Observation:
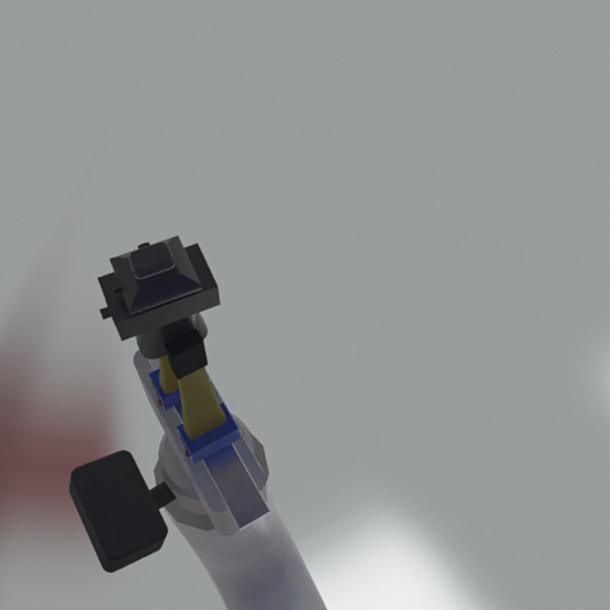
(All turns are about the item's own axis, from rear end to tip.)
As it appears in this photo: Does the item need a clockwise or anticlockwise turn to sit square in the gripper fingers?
Anticlockwise
